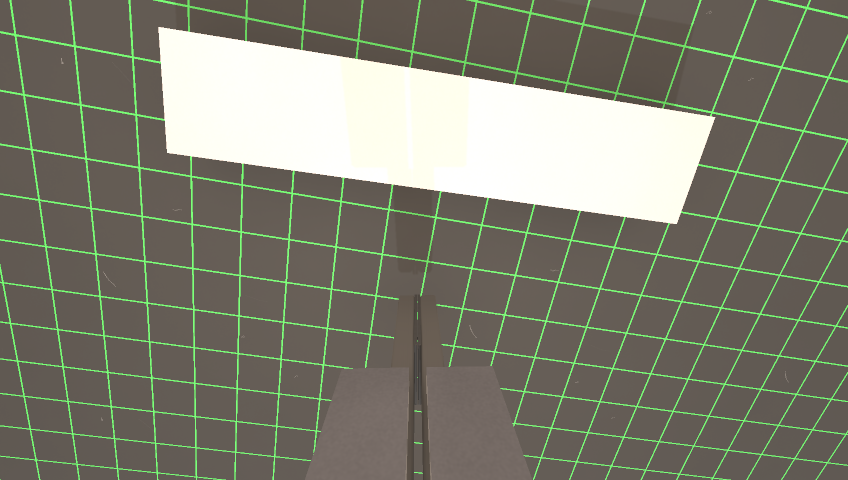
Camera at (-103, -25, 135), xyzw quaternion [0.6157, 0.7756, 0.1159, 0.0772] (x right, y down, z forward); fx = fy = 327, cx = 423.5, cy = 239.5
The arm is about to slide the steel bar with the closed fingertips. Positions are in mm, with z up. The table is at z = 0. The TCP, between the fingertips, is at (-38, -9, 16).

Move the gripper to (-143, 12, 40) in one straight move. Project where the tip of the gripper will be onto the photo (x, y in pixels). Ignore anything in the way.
(590, 25)

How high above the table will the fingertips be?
40 mm

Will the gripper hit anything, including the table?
No.

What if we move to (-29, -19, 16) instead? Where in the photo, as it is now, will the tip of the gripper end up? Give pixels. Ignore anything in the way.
(389, 332)

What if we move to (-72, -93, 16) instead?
(210, 189)

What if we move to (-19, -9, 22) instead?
(406, 367)

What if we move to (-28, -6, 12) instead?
(419, 335)

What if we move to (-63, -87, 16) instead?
(225, 216)

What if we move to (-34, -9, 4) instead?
(415, 312)
